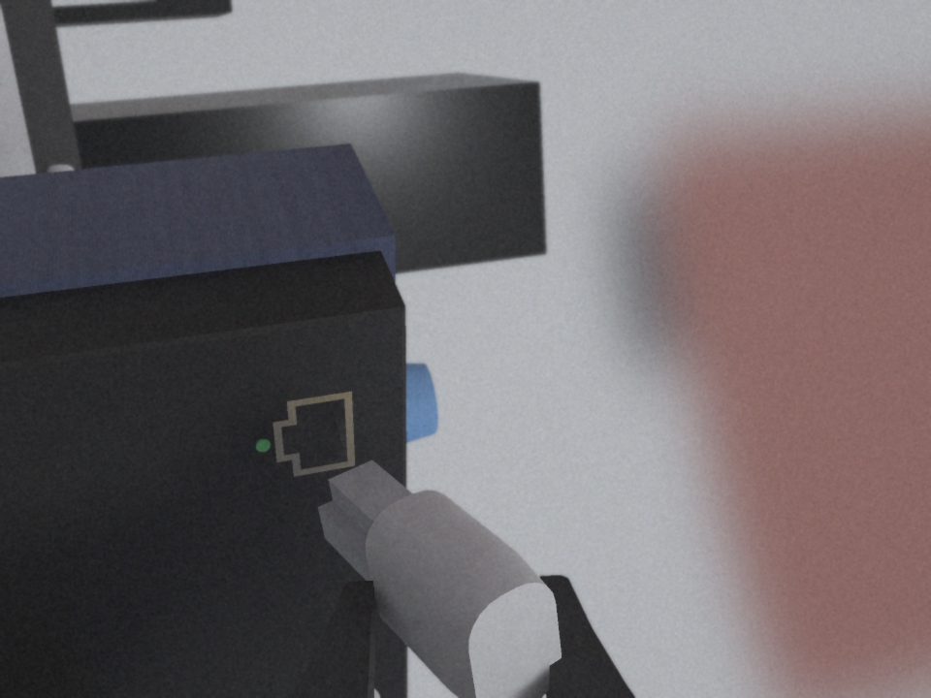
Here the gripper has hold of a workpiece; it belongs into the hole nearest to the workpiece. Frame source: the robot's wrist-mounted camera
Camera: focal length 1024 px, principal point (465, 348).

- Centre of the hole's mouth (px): (322, 434)
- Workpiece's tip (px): (357, 505)
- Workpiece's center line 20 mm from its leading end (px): (434, 576)
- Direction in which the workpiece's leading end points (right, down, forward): [-0.54, -0.31, 0.78]
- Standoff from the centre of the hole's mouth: 14.1 mm
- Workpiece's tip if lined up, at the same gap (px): (341, 502)
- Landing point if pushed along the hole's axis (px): (337, 438)
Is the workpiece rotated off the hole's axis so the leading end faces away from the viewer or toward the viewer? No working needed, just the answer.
Away
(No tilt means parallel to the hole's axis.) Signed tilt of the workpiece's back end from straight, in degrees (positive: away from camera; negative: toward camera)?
-11°
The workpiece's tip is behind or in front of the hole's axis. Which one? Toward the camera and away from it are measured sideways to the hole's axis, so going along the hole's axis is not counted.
Behind
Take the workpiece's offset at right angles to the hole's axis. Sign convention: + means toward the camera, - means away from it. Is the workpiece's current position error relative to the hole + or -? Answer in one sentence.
The error is -.
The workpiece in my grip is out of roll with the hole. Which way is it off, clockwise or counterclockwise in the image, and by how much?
Counterclockwise, by 4°.
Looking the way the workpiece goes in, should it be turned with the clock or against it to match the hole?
With it
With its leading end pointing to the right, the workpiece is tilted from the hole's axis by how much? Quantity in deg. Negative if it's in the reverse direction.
-18
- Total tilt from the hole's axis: 21°
